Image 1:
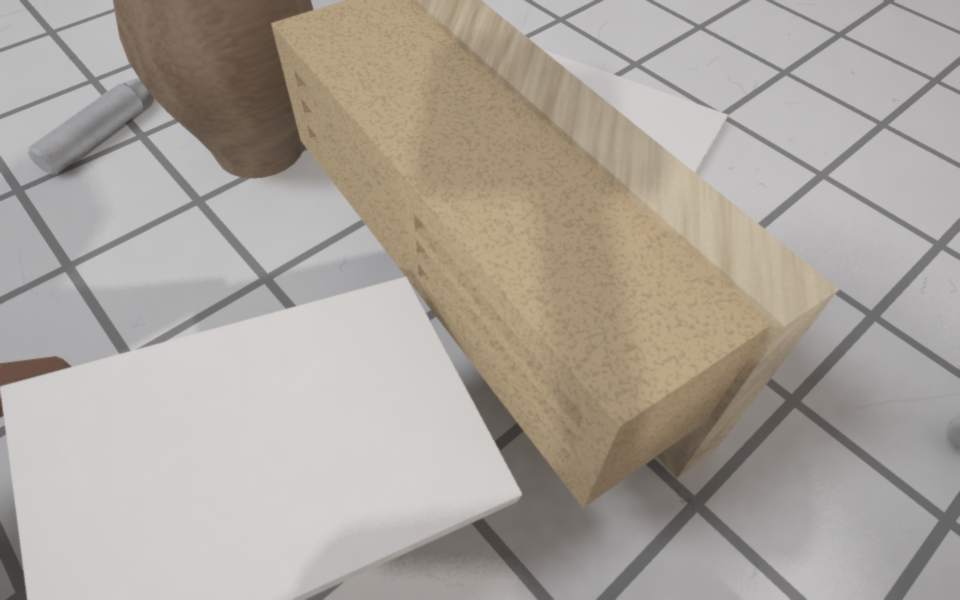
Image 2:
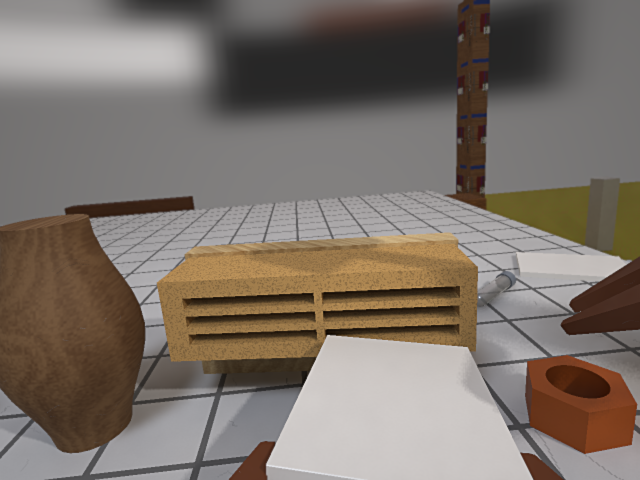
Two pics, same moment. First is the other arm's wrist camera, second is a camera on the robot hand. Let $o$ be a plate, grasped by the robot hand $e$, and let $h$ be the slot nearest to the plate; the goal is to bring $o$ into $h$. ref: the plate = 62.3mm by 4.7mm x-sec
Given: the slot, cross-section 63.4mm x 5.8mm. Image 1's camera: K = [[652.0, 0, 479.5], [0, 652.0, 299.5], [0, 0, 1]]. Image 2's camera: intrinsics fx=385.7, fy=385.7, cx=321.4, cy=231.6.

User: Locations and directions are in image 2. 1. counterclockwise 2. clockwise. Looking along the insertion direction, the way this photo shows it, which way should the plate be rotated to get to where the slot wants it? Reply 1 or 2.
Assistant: 1
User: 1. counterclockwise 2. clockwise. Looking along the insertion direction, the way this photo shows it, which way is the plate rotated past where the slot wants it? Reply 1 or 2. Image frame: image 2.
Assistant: 2
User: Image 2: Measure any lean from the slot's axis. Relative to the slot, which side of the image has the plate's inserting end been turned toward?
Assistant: Right
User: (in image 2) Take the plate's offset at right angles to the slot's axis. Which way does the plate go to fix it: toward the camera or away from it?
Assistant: Toward the camera, 2.2 mm.
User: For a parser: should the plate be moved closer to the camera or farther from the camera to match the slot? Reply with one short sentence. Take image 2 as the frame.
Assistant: It should be moved closer to the camera.
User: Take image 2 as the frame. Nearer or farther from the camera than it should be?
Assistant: farther
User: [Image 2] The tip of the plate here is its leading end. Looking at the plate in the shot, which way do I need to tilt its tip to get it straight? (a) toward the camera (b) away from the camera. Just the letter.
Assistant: a
